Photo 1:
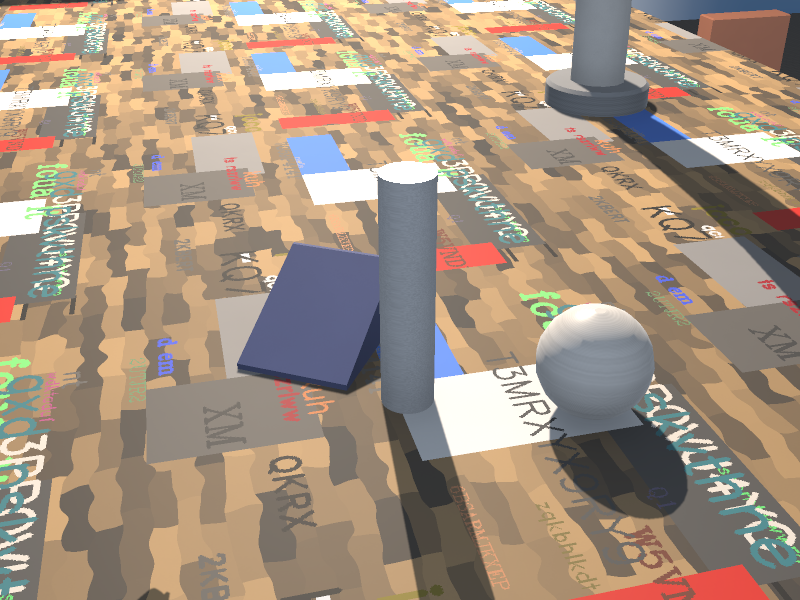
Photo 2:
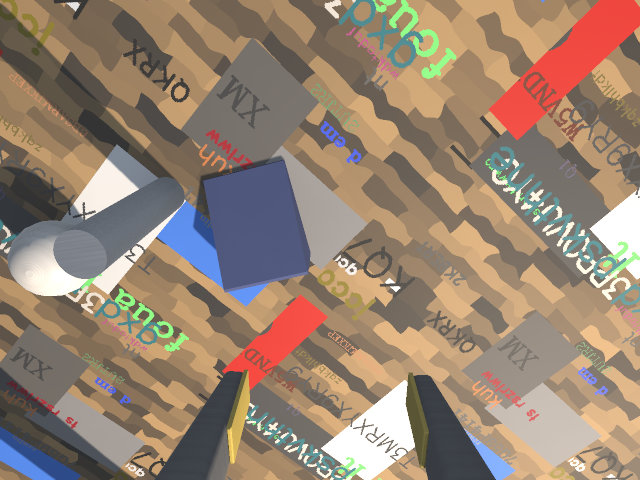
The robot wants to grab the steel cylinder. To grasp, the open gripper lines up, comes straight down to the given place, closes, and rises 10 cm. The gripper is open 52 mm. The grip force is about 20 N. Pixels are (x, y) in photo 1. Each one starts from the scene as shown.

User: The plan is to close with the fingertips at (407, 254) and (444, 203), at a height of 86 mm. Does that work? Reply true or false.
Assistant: true

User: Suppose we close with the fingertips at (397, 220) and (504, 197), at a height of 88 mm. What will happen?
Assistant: A finger hits the steel cylinder on the way in.

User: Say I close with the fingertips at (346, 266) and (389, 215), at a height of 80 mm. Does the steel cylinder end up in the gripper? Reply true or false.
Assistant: false
